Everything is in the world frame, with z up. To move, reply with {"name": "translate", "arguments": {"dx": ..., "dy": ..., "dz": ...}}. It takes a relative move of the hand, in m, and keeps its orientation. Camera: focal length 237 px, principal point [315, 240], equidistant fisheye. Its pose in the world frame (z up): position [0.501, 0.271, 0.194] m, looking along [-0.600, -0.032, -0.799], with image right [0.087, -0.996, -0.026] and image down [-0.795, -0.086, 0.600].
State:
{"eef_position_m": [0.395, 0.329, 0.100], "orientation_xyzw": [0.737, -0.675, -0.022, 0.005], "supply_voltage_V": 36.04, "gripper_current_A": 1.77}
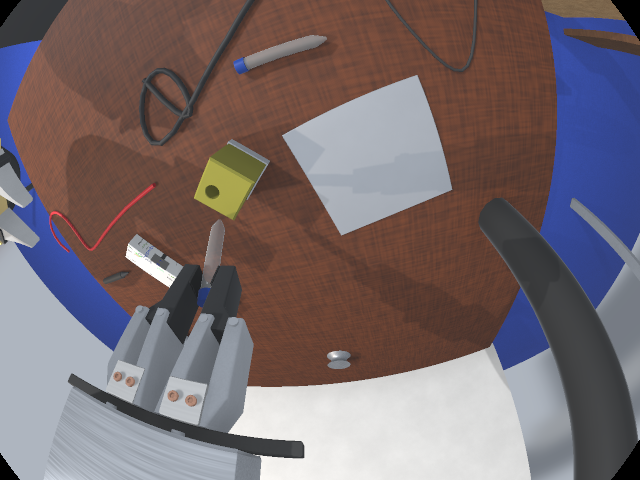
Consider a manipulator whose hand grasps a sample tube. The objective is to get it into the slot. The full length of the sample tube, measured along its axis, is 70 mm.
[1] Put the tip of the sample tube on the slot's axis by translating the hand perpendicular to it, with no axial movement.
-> {"name": "translate", "arguments": {"dx": 0.022, "dy": 0.005, "dz": 0.000}}

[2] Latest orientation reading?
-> [0.737, -0.675, -0.022, 0.005]

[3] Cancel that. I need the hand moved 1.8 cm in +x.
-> {"name": "translate", "arguments": {"dx": 0.018, "dy": 0.000, "dz": 0.000}}
